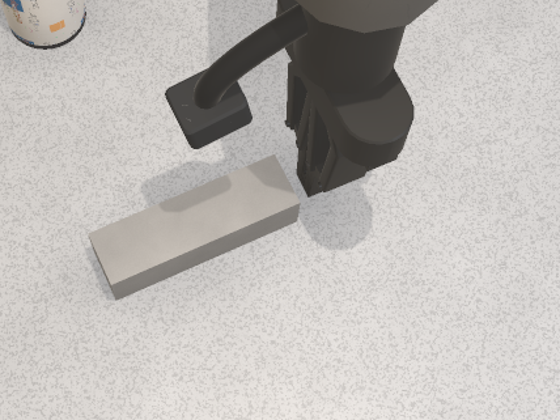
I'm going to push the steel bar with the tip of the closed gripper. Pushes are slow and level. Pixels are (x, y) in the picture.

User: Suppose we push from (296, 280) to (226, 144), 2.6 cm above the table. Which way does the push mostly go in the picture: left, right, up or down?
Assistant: up

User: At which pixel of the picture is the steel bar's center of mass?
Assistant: (195, 227)

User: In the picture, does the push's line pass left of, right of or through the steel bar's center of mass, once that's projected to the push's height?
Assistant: Right of it

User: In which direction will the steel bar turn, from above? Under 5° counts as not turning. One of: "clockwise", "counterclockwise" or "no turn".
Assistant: counterclockwise
